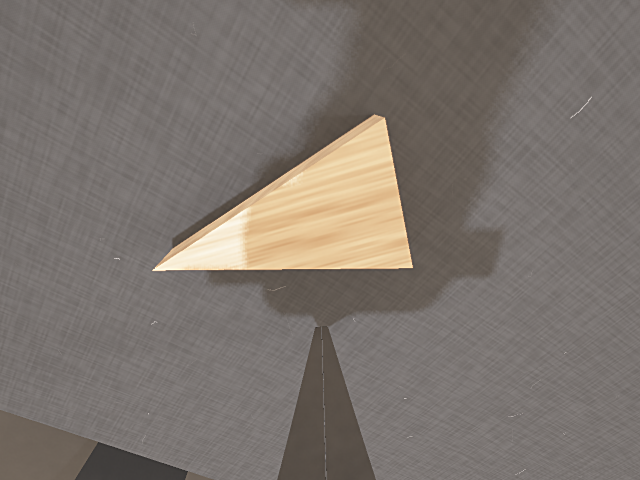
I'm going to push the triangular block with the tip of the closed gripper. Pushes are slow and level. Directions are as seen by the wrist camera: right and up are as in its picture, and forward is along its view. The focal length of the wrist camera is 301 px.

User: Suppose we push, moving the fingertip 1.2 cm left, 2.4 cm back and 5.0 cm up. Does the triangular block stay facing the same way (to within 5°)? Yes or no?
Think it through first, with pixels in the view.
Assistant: The push goes from [321, 336] to [287, 213].
In the view, it goes mostly up.
The center of mass is at [312, 216].
The push's line passes left of the center of mass.
Pushing up, left of the center of mass, turns it clockwise.
Answer: No
